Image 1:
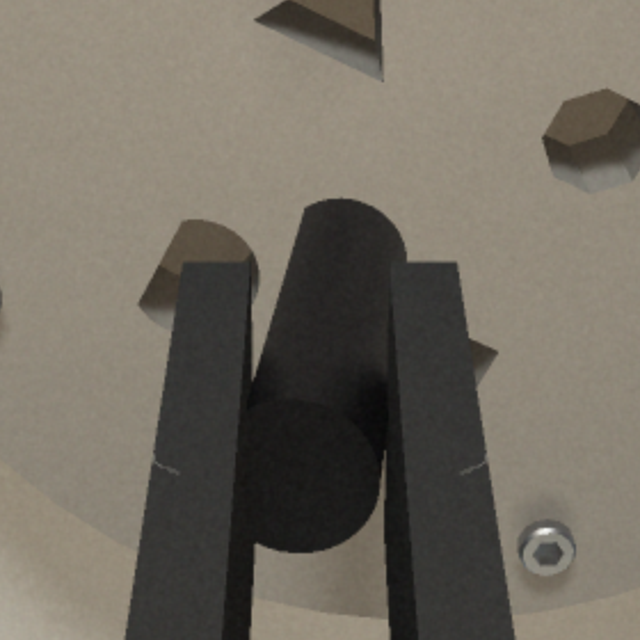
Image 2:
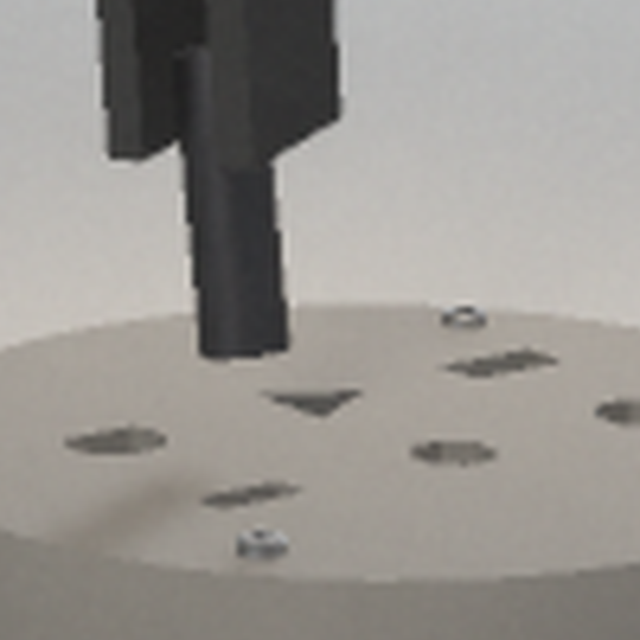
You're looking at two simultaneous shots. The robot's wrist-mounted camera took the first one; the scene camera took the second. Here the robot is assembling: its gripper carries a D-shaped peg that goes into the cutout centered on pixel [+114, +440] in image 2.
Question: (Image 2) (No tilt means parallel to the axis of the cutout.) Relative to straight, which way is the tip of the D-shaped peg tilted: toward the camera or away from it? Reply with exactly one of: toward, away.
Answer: toward
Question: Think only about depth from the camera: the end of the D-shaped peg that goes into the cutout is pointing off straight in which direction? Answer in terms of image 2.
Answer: Toward the camera
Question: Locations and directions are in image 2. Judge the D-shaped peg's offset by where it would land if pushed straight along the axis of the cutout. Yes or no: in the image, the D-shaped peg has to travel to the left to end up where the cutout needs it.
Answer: Yes
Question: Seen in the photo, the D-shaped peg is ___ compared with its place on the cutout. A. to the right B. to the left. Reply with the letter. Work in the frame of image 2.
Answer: A
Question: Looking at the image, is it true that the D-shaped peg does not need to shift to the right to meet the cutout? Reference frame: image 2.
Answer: Yes
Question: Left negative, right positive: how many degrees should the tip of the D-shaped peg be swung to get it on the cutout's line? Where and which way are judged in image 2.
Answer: -5°
